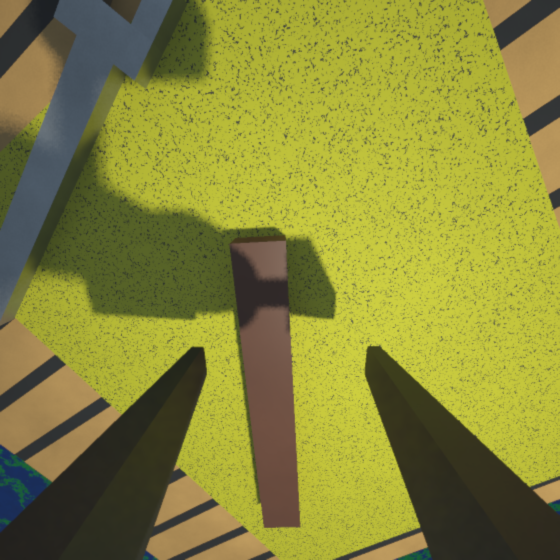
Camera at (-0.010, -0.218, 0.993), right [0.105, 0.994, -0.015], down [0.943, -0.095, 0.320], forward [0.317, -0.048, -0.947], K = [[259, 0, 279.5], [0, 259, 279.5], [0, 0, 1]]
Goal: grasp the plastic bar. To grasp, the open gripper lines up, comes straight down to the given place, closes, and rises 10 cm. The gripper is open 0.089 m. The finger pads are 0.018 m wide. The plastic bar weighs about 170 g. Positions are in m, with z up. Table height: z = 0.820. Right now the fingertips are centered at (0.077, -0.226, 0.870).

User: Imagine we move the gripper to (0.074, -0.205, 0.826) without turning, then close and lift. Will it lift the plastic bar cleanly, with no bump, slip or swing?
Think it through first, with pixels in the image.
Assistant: Open fingertips: (251, 315) and (376, 314)
Their height above the table: 0.006 m
Way in: a finger hits the plastic bar at (249, 335).
Answer: No.
